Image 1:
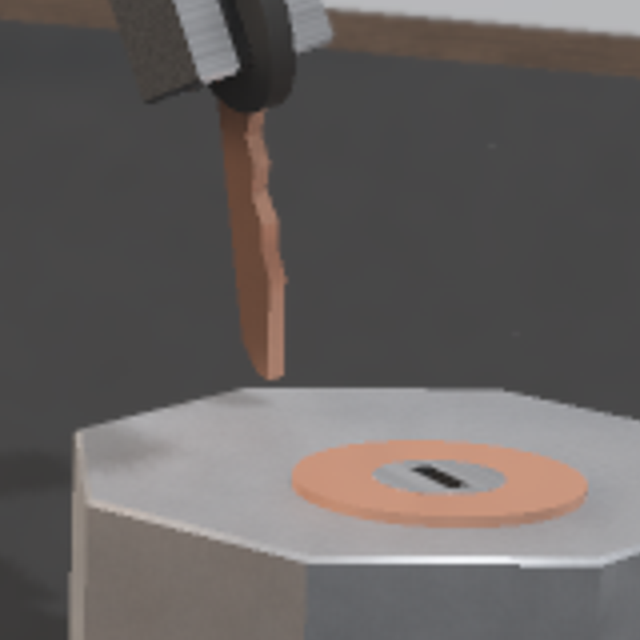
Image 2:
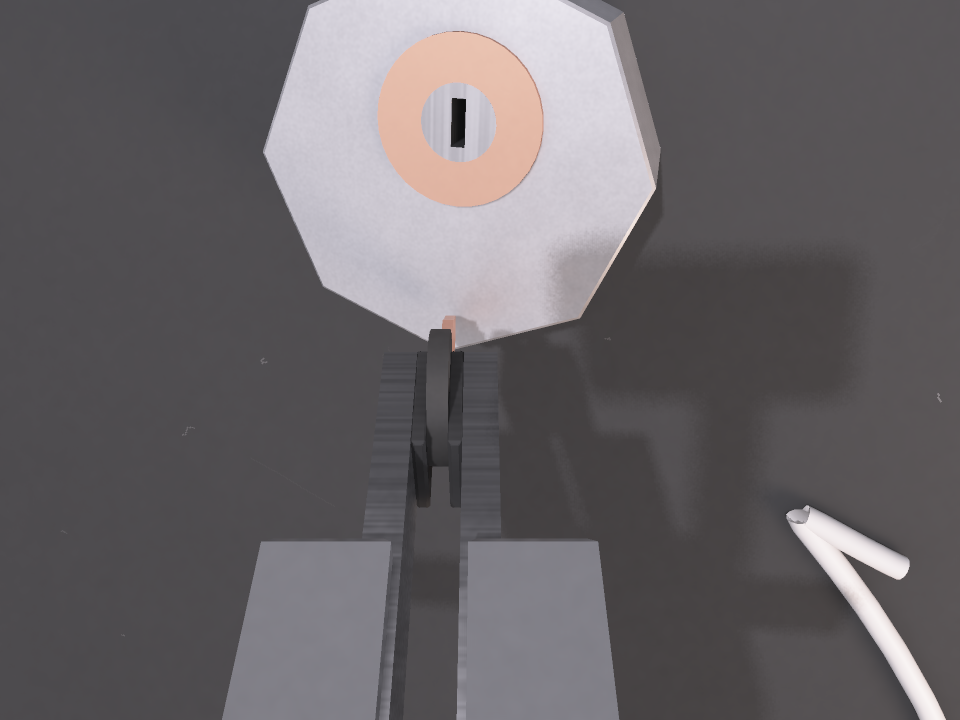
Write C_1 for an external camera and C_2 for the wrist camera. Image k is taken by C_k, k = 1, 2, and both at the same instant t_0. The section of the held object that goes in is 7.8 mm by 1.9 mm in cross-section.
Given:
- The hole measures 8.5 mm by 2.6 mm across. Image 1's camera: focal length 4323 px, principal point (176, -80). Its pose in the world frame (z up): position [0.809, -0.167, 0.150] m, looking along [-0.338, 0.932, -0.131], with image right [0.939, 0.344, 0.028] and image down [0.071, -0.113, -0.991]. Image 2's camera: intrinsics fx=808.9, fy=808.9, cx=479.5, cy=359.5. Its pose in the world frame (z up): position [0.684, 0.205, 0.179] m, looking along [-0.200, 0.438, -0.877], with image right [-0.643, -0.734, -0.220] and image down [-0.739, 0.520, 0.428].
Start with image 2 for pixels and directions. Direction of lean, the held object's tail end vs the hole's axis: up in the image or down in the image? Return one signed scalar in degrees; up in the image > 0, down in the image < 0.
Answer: 8.0

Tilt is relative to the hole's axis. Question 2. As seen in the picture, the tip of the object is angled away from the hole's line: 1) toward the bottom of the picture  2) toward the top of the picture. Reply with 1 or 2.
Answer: 1

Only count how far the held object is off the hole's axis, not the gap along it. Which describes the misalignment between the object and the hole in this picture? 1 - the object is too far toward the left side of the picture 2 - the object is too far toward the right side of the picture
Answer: 1

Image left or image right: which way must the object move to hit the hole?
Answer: Image right

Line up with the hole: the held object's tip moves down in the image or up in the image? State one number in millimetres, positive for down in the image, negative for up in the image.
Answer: -38

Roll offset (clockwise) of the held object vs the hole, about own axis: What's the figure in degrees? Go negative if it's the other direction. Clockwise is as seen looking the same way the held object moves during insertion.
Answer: -3.2

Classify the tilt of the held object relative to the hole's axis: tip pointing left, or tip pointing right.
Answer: Left

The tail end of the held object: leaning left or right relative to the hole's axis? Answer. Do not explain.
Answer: Right
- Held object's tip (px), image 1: (270, 374)
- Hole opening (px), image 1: (439, 477)
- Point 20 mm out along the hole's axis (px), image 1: (446, 286)
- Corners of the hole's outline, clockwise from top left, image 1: (408, 468), (429, 466), (471, 486), (449, 488)
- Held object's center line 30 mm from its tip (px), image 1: (245, 125)
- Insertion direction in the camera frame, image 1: [-0.03, 0.99, 0.13]
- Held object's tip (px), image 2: (450, 321)
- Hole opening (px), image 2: (458, 123)
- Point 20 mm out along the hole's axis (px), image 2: (427, 145)
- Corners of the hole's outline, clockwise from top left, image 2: (451, 97), (466, 98), (464, 147), (450, 146)
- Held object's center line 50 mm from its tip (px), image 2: (437, 417)
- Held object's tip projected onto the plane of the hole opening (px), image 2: (453, 316)
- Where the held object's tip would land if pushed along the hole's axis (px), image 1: (269, 394)

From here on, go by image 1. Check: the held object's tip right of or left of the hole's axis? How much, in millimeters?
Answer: Left, 18 mm

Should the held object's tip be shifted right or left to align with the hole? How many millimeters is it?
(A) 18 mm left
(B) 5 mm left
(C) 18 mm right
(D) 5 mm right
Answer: C

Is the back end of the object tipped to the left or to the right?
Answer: left

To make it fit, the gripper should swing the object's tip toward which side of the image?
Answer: Left
